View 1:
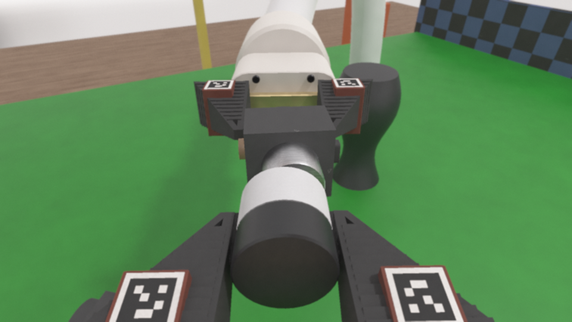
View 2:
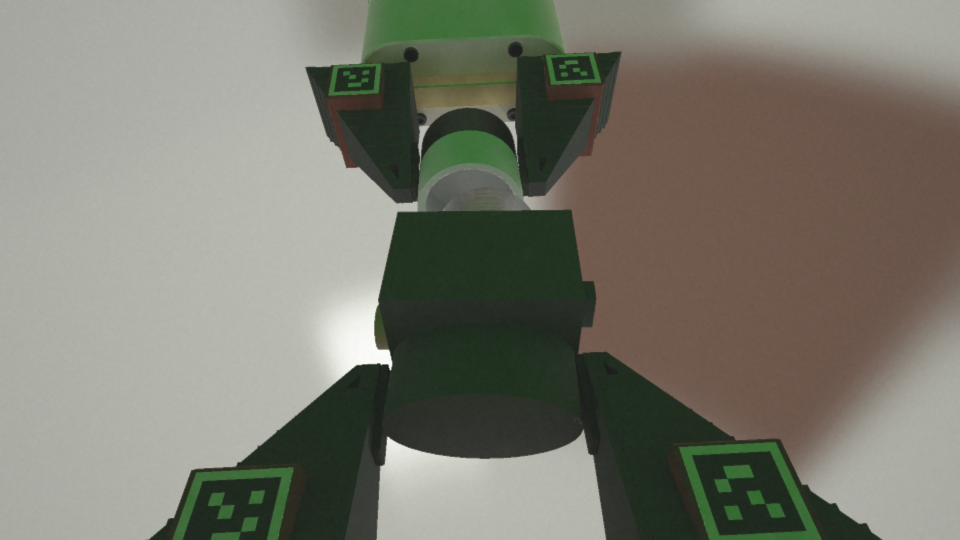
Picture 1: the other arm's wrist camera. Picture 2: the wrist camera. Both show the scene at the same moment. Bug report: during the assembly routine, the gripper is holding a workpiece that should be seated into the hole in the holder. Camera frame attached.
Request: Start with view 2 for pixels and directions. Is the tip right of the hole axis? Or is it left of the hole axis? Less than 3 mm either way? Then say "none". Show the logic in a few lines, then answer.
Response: Tip at [487, 225], hole at [470, 209]
Gap along the axis ≈ 12.9 mm
Pushed straight in, it lands at [484, 197]
Its miss has a component of 14.7 px right
Scale that way ≈ 3.5 px/mm
Offset = 14.7 / 3.5 = 4.2 mm
Answer: Right
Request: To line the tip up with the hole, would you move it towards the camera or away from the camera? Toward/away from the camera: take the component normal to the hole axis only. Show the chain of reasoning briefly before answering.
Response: Tip at [487, 225], hole at [470, 209]
Gap along the axis ≈ 12.9 mm
Pushed straight in, it lands at [484, 197]
Its miss has a component of 10.9 px towards the camera
Scale that way ≈ 2.85 px/mm
Offset = 10.9 / 2.85 = 3.8 mm
Answer: Away
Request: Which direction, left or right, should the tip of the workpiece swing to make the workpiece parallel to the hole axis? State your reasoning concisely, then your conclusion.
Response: Tip at [487, 225]
50 mm back along its center line: [483, 379]
If it were straight, that would be at [498, 380]
The difference has a component of 15.8 px left
At about 4.97 px/mm, that's 15.8 / 4.97 = 3.2 mm
Its rear end leans asin(3.2 / 50) = 4° that way, so its tip points right
Answer: Left
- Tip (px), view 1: [294, 189]
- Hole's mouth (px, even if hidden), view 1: [283, 202]
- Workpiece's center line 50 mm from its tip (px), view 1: [284, 133]
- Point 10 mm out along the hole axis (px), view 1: [283, 186]
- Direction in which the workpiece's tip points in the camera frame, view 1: [0.08, 0.52, -0.85]
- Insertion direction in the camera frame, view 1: [0.02, 0.52, -0.85]
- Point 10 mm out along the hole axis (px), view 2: [471, 231]
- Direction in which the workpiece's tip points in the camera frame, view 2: [0.03, -0.68, 0.74]
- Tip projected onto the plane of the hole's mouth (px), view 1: [295, 210]
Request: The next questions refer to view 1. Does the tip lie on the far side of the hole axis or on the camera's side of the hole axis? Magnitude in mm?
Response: Far side, 4.0 mm
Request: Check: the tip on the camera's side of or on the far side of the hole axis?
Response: Far side
